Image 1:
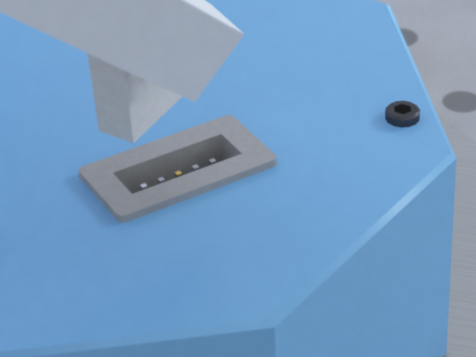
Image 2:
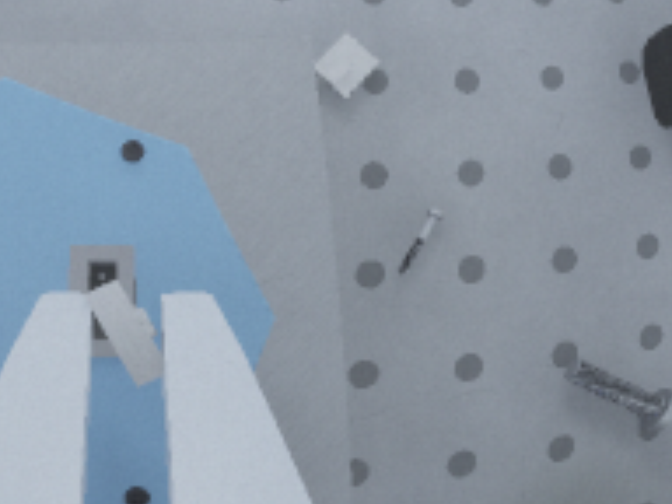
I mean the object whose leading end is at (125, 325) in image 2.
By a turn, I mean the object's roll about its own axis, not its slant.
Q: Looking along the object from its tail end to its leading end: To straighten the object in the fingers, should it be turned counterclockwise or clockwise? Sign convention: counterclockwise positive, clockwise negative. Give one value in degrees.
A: -28
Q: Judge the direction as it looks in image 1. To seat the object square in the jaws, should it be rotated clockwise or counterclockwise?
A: Clockwise
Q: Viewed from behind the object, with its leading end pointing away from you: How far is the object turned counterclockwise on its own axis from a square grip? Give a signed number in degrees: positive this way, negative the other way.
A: 28
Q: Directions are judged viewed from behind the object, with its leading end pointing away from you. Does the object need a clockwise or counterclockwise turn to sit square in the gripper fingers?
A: Clockwise
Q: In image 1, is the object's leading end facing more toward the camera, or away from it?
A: Away
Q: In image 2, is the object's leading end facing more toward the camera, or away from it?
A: Away
